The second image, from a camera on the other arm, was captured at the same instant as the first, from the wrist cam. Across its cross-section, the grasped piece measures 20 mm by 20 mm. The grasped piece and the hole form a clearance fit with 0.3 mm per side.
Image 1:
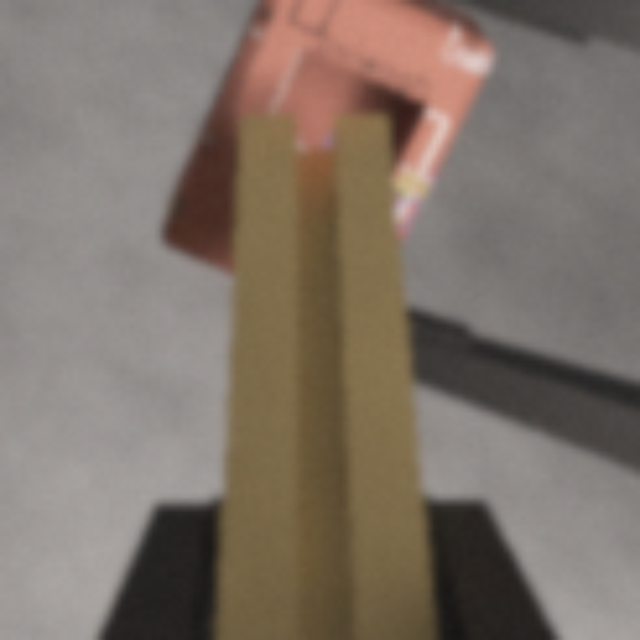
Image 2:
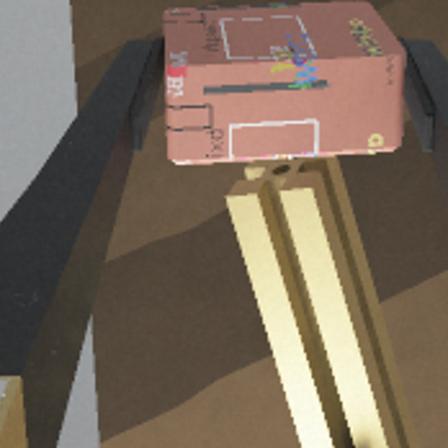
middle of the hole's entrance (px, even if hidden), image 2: [266, 126]
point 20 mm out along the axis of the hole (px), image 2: [266, 208]
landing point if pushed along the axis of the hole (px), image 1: [314, 153]
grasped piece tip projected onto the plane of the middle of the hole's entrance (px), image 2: [281, 121]
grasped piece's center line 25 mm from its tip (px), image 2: [311, 270]
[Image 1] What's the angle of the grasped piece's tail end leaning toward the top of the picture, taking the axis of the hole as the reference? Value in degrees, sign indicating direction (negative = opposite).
-17
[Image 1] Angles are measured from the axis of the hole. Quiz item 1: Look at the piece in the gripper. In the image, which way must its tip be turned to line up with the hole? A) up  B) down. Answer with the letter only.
B
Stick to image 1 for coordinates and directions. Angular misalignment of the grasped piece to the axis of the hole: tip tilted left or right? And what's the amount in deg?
1 degree left
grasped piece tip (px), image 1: [314, 175]
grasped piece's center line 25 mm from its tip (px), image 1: [316, 281]
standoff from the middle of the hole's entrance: 11.9 mm
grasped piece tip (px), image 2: [281, 169]
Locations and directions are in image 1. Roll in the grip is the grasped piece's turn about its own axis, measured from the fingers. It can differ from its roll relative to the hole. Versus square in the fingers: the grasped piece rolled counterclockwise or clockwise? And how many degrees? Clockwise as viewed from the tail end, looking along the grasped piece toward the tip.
0 degrees
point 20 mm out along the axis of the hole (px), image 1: [337, 175]
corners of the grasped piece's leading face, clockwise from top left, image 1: [240, 113], [388, 113], [383, 235], [243, 235]
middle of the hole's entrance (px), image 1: [336, 138]
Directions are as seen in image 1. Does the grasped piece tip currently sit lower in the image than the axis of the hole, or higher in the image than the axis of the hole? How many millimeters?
2.3 mm lower
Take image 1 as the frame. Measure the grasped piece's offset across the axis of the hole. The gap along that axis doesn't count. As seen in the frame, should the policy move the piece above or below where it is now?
Above
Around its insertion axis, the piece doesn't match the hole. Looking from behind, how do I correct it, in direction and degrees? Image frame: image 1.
Clockwise by 24°
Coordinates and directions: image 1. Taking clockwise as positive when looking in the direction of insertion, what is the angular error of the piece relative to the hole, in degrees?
-24°
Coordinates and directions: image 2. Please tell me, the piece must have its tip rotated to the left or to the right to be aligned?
To the right.
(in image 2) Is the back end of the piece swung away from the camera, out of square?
No
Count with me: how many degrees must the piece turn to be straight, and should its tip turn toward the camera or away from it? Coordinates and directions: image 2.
6 degrees, toward the camera.
